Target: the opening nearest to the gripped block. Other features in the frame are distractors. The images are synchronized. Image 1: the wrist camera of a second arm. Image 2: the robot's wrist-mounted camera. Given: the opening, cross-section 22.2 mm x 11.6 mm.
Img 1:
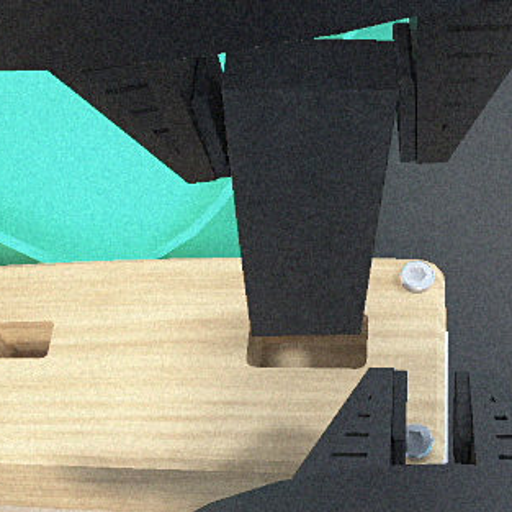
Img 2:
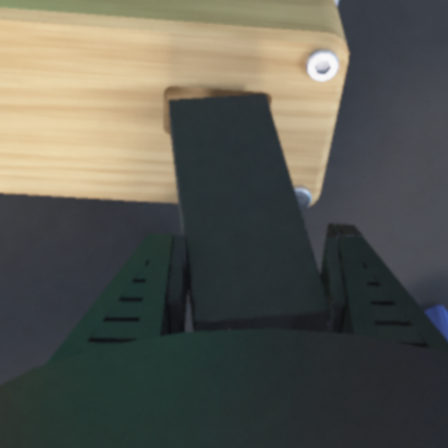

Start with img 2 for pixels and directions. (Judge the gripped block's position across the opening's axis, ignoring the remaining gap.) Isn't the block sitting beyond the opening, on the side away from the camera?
No

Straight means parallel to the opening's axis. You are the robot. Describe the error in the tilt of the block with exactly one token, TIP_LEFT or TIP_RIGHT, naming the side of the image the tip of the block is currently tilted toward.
TIP_LEFT

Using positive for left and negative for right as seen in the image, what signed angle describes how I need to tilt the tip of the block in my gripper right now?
-6°

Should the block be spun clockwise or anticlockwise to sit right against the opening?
clockwise
